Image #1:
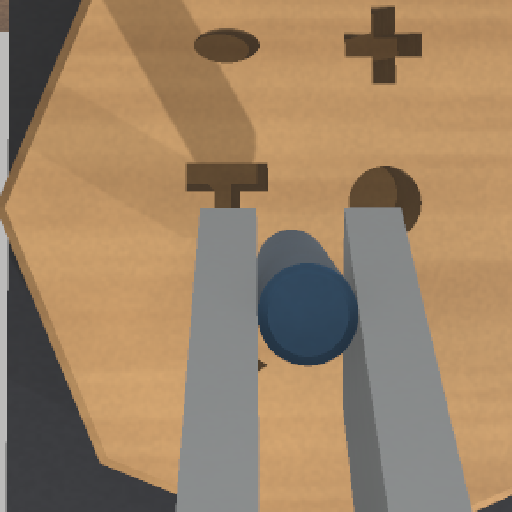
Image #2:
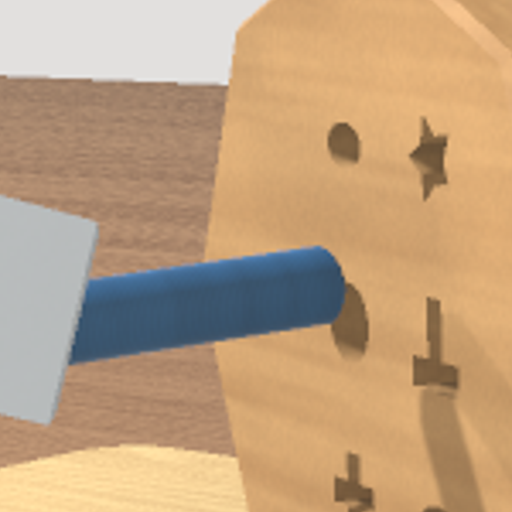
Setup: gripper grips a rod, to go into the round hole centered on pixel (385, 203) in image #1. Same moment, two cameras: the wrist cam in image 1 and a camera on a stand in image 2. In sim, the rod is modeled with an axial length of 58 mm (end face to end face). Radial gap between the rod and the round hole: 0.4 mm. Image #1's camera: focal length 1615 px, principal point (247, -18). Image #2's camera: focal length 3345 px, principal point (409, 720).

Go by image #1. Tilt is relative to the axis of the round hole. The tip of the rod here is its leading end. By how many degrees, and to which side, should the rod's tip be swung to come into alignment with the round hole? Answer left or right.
4 degrees, left

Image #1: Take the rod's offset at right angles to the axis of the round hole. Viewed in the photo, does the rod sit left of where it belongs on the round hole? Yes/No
Yes

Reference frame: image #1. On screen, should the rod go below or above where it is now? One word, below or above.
above

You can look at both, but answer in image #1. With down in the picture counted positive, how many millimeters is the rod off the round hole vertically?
6 mm

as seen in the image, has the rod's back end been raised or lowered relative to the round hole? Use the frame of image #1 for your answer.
it's been raised.

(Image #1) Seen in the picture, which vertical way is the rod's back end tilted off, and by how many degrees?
Up, 2°

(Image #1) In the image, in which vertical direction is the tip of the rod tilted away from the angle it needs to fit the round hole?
Down
